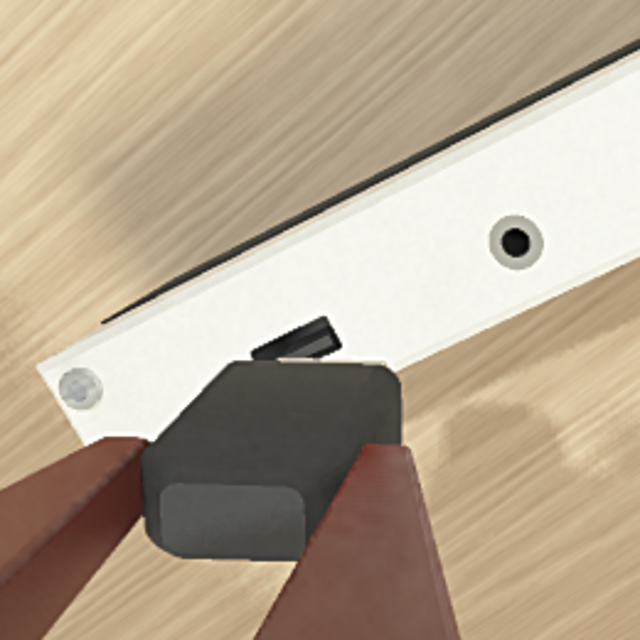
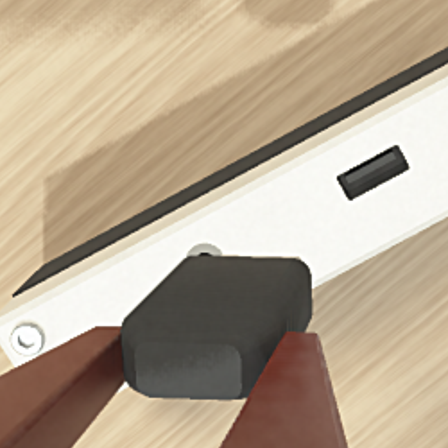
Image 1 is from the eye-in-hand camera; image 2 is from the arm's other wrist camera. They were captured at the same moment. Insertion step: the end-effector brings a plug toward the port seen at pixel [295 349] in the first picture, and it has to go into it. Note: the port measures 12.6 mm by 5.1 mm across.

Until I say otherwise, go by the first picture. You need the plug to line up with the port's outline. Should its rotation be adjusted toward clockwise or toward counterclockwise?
It should be adjusted toward counterclockwise.
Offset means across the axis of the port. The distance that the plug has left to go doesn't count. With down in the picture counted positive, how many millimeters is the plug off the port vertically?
-8.9 mm
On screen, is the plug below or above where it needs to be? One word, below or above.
above
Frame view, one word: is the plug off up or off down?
up
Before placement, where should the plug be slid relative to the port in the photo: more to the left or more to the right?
It should be slid more to the left.
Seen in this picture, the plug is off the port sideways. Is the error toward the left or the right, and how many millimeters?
Toward the right, 18.3 mm
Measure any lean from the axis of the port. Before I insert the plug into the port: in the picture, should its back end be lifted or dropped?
Dropped
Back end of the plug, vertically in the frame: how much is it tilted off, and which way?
2°, up
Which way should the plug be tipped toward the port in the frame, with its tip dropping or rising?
rising
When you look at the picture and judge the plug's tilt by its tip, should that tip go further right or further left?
The tip should go further right.
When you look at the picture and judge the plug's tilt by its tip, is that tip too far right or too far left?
The tip is too far left.
